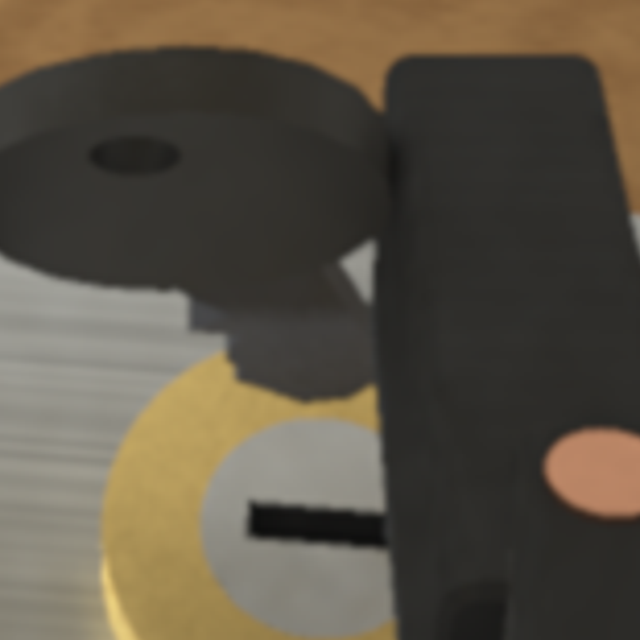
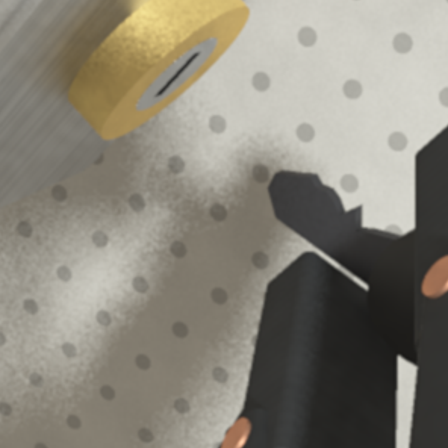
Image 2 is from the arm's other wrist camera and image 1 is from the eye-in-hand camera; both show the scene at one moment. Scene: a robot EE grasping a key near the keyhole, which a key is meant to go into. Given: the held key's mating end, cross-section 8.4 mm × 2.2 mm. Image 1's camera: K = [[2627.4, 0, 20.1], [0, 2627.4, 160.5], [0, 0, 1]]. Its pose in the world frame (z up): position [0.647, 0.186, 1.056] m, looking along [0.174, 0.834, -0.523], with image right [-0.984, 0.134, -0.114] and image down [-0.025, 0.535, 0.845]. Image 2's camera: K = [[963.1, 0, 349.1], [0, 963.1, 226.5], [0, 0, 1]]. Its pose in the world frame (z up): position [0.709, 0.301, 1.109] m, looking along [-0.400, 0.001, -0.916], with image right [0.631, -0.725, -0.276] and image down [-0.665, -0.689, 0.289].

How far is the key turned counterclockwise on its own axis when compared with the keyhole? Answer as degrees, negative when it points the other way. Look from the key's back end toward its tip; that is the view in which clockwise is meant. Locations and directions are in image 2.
4
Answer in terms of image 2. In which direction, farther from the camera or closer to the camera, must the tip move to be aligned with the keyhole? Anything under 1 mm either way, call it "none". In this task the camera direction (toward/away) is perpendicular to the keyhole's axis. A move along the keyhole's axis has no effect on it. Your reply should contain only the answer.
none
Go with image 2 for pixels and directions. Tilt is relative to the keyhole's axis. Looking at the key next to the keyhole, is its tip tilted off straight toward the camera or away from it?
Its tip is tilted off away from the camera.
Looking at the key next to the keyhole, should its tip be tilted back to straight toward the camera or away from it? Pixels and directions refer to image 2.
Its tip should be tilted back toward the camera.
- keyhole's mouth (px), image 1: (320, 525)
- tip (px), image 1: (325, 383)
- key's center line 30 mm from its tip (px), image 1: (159, 156)
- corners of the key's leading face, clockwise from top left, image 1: (302, 367), (348, 361), (349, 399), (303, 404)
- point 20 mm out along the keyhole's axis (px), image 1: (337, 372)
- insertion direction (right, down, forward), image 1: [0.05, 0.53, 0.85]
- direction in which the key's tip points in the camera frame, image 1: [0.34, 0.41, 0.85]
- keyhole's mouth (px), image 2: (177, 74)
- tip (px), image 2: (274, 178)
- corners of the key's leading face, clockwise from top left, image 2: (275, 173), (282, 169), (274, 184), (267, 188)
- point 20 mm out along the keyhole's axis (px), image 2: (276, 184)
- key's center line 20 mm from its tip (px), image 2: (393, 264)
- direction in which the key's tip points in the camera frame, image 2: [-0.79, -0.57, 0.21]
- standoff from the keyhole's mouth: 19 mm
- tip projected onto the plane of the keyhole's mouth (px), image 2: (178, 72)
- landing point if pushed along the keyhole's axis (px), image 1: (310, 530)
